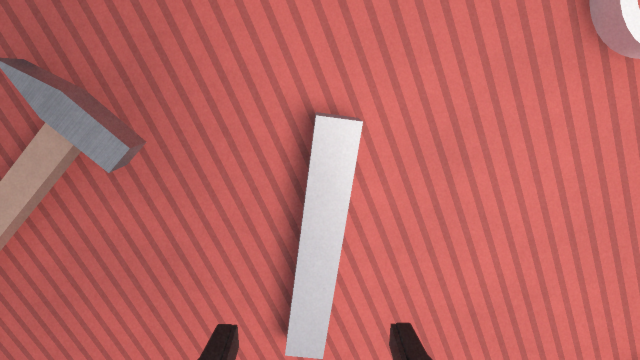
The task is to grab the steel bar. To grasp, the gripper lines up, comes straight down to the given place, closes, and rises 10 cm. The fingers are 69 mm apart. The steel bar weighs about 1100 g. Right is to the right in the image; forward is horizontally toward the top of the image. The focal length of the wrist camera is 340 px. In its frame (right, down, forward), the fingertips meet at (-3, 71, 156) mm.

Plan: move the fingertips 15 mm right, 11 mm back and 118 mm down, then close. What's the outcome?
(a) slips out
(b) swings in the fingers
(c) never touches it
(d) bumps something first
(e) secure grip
e

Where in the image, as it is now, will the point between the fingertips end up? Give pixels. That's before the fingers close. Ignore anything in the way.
(332, 238)

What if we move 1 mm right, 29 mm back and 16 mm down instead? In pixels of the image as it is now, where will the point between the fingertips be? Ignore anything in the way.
(317, 358)

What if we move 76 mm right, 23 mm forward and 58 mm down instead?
(439, 232)

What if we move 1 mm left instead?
(312, 335)

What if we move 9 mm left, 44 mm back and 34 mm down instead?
(298, 354)

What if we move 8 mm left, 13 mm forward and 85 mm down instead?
(302, 230)

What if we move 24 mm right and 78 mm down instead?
(349, 250)

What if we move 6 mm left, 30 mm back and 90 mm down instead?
(306, 279)
